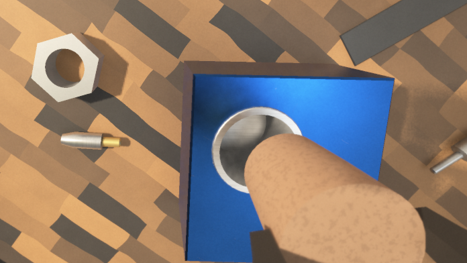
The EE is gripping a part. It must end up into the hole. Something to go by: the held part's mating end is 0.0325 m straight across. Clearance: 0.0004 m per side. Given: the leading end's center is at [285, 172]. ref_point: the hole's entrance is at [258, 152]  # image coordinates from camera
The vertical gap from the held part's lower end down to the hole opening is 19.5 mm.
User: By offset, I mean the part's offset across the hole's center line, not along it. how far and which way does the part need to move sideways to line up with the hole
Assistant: 3.6 mm left
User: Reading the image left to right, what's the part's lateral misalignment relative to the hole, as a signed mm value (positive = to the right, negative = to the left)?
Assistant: +3.6 mm
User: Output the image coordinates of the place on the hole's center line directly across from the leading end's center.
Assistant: [275, 173]
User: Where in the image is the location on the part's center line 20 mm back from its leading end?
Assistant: [311, 203]
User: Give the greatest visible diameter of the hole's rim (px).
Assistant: 79
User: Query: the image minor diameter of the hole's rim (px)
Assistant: 72
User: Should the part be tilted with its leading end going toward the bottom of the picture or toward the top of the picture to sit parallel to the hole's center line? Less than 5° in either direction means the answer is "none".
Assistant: none
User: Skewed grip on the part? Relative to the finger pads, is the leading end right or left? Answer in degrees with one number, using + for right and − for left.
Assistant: 0
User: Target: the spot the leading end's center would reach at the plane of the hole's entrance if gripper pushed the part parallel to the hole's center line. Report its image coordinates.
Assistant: [267, 150]
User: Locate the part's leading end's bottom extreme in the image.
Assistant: [282, 209]
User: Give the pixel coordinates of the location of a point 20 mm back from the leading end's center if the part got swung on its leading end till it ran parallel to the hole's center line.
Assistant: [311, 203]
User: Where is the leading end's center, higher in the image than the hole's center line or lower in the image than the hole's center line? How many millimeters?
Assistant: 0.6 mm higher
